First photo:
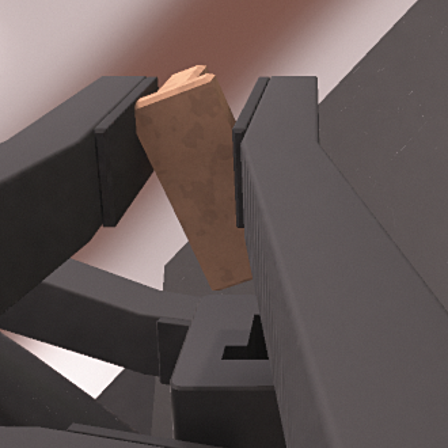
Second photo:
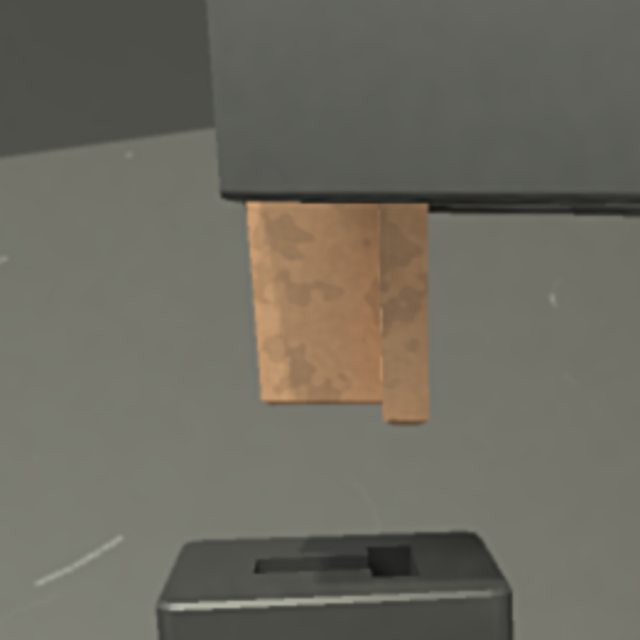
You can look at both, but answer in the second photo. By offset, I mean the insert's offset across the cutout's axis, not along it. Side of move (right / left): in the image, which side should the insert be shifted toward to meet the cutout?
Left
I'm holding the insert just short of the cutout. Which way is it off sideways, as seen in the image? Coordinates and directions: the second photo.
Right.
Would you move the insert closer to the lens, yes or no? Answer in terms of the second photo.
No
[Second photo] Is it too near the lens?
Yes
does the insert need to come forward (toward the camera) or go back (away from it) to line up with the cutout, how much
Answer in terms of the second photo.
back, 0.7 mm
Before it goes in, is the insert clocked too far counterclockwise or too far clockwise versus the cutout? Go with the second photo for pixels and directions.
clockwise
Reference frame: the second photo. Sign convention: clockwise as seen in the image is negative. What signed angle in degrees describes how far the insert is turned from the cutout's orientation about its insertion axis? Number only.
-1.8
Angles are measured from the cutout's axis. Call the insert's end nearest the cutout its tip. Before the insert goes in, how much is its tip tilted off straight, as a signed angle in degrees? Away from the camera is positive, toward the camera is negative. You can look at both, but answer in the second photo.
+20.9°
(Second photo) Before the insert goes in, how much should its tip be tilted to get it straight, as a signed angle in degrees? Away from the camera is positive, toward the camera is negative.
-20.9°
